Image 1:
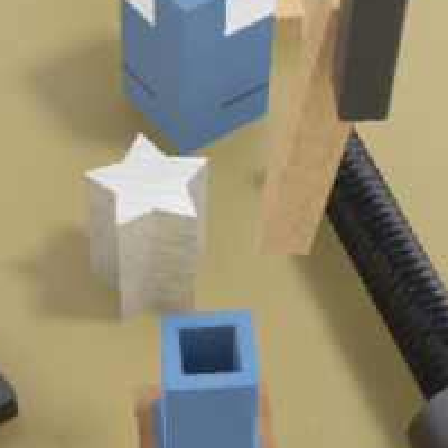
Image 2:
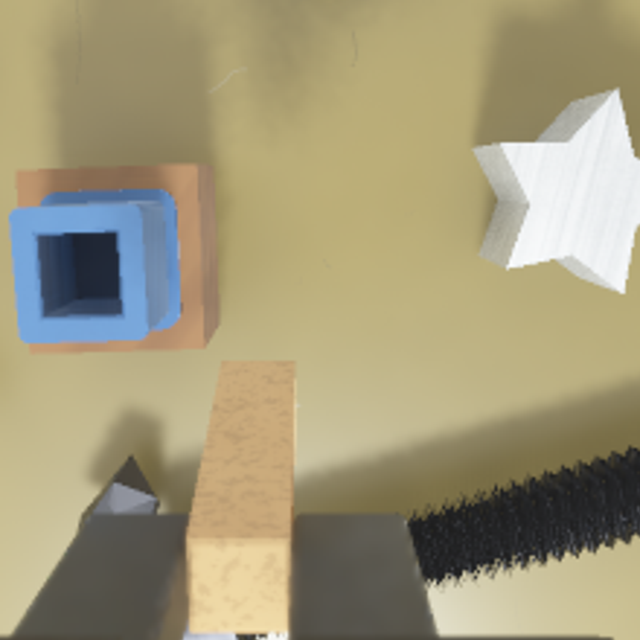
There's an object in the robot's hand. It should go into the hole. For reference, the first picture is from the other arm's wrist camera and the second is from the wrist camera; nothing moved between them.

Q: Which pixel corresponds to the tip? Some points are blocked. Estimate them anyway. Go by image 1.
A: (280, 236)

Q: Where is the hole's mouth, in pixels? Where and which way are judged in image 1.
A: (209, 348)

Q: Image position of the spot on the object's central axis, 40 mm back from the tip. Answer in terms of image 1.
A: (320, 108)

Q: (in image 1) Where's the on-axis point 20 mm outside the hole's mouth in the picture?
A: (210, 292)

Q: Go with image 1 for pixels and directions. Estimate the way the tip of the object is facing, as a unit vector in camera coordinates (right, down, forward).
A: [-0.13, 0.57, 0.81]

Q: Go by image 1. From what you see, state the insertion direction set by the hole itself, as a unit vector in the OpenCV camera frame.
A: [0.01, 0.56, 0.83]

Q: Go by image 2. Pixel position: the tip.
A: (258, 394)

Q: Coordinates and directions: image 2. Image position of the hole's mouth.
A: (79, 275)

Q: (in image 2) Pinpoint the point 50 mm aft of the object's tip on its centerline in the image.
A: (246, 515)

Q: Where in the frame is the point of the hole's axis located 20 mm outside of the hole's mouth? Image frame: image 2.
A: (56, 284)

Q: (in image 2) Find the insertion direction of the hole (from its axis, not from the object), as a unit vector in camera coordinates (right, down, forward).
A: [0.05, -0.30, 0.95]

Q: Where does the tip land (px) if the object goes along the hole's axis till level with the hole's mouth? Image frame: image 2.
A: (259, 391)

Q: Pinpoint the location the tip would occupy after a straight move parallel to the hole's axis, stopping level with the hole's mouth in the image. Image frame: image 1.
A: (279, 246)

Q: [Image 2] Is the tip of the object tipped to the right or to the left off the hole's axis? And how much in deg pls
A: 0 degrees

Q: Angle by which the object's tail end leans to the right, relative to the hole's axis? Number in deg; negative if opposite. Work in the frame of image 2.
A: 0

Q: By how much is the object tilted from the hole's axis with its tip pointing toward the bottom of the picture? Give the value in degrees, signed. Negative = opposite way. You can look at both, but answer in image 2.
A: -8

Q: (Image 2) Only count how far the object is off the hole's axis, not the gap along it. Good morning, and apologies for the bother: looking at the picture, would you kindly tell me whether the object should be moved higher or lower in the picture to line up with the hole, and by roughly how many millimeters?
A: Higher, by 18 mm

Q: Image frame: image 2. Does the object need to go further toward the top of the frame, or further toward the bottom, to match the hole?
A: Further toward the top

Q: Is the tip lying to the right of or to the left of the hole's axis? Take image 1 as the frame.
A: Right

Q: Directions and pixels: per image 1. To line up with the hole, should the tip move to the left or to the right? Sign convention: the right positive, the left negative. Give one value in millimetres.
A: -14
